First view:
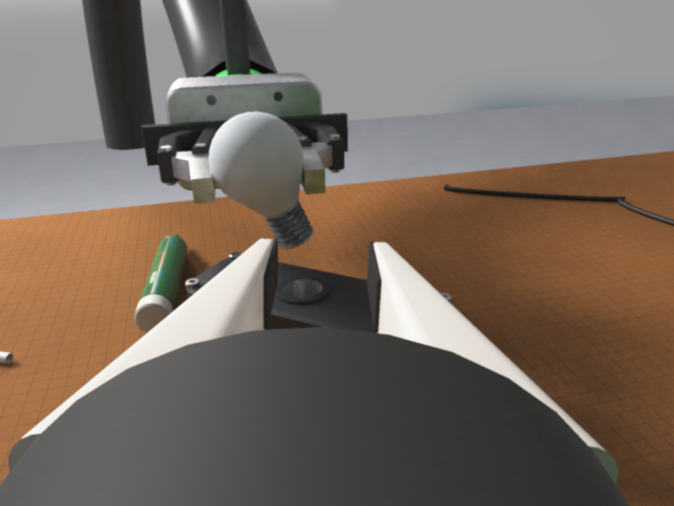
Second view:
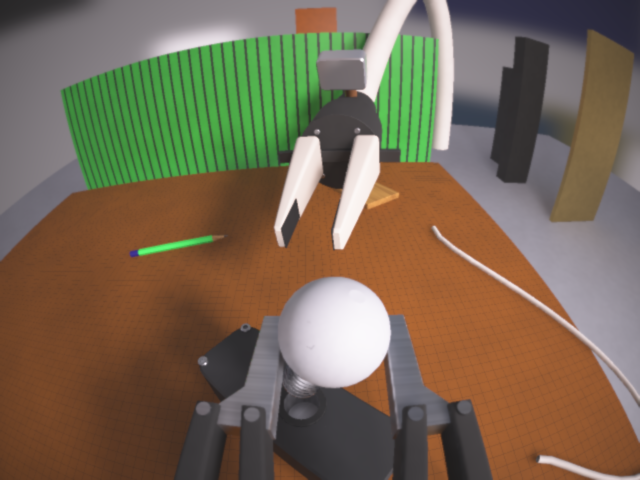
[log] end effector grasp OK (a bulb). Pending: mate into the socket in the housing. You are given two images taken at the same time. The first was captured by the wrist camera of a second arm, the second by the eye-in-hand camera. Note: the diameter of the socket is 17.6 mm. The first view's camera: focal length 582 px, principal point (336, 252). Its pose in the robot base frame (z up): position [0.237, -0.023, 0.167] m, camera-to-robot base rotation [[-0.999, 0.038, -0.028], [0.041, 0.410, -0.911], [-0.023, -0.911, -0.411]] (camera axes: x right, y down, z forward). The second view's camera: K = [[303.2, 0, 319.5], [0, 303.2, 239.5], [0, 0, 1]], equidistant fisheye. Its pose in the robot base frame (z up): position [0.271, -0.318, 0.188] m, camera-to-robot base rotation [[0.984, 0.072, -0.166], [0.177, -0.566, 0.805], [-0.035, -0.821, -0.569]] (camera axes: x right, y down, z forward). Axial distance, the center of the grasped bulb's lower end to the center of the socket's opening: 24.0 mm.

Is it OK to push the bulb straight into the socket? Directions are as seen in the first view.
No. Swing the bulb's tail end 22° right and 2° away from the camera, pivoting on its bottom. Shift the bulb 1.4 mm right. Then push it straight in.
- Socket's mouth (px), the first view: (302, 288)
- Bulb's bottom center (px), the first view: (297, 239)
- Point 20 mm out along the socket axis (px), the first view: (300, 247)
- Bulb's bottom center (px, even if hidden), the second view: (300, 381)
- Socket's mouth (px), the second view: (301, 403)
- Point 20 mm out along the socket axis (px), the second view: (297, 385)
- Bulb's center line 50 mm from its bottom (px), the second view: (347, 312)
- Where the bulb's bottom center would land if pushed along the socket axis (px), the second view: (304, 404)
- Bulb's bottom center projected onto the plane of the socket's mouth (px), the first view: (299, 288)
